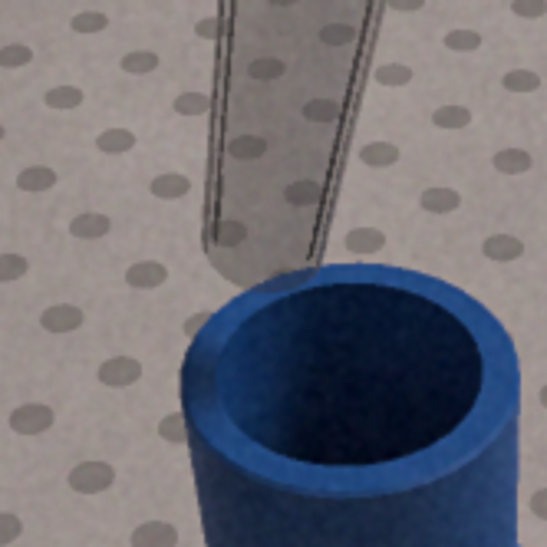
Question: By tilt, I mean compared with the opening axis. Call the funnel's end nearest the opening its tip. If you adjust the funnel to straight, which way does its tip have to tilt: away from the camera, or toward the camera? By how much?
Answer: Toward the camera, 13.8 degrees
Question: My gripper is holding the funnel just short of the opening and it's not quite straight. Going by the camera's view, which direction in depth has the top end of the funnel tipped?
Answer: Toward the camera
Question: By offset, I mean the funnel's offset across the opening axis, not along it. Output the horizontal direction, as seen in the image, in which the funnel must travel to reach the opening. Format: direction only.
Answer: right
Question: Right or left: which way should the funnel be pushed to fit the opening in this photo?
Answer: It should be pushed to the right.
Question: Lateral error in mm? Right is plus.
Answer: -5.8 mm
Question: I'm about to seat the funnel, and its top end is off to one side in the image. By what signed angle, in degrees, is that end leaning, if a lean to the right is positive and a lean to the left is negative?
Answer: 10.4°
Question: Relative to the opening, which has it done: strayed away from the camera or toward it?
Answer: away
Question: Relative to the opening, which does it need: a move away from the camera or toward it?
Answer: toward
